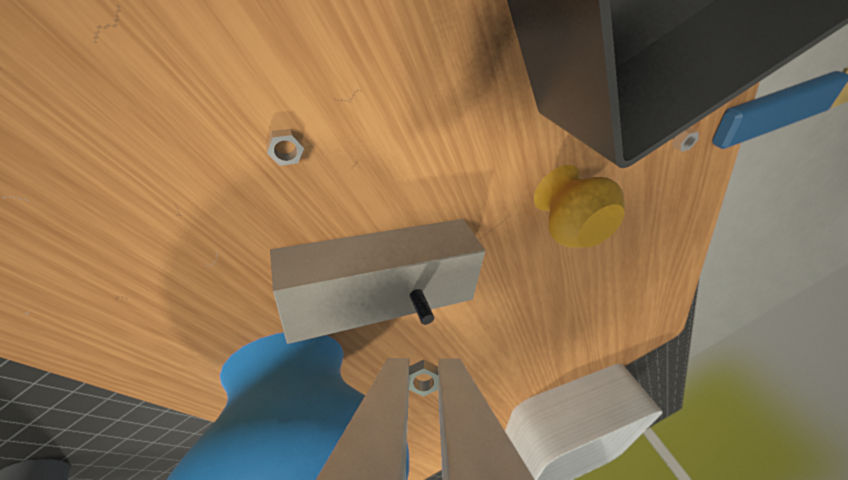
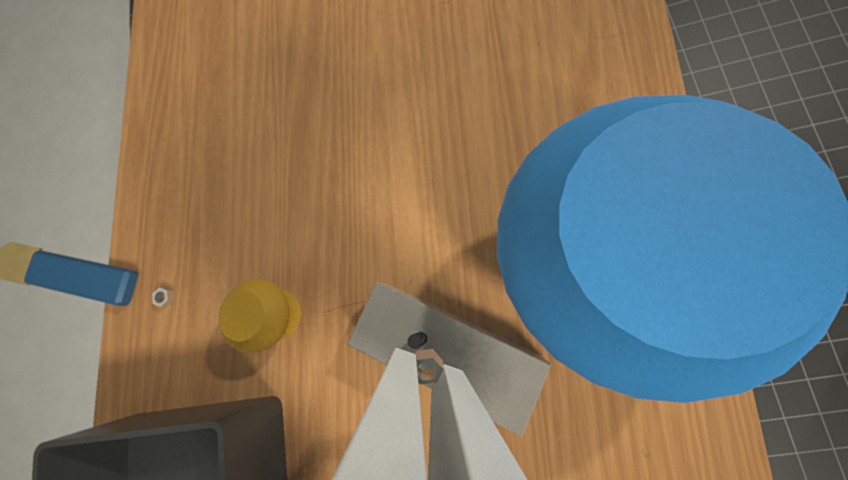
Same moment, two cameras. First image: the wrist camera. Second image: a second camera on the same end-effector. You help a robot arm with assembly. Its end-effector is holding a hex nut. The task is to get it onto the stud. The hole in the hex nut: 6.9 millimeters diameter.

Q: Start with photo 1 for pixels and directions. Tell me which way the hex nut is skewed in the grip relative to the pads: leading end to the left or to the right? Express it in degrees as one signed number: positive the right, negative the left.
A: 0.0
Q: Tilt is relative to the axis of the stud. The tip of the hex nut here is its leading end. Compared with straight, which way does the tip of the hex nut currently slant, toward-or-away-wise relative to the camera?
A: Away from the camera
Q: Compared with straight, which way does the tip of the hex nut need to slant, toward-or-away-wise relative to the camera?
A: Toward the camera
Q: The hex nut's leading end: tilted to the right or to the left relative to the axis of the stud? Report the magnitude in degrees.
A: 12.4° right
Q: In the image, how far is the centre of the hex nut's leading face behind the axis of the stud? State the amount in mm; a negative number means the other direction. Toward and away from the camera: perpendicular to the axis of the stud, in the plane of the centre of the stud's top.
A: -3.4
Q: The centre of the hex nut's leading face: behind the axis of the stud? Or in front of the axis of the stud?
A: in front
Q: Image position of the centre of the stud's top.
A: (427, 320)
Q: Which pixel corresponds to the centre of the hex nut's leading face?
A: (423, 372)
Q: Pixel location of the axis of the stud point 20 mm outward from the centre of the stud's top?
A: (447, 364)
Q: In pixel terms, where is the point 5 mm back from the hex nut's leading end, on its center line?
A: (423, 382)
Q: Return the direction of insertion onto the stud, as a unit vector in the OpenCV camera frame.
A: [-0.34, -0.62, 0.70]
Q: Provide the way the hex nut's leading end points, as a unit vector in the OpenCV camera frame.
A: [-0.01, -0.31, 0.95]
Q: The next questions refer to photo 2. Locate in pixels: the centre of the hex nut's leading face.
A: (426, 361)
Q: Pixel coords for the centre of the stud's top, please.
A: (414, 341)
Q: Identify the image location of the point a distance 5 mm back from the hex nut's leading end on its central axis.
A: (426, 371)
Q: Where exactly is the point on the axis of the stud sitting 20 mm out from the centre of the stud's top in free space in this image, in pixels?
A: (402, 347)
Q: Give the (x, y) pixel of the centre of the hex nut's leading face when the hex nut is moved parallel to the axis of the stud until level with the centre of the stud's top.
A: (435, 353)
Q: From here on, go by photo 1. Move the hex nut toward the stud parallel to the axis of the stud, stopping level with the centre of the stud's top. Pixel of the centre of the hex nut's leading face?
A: (405, 324)
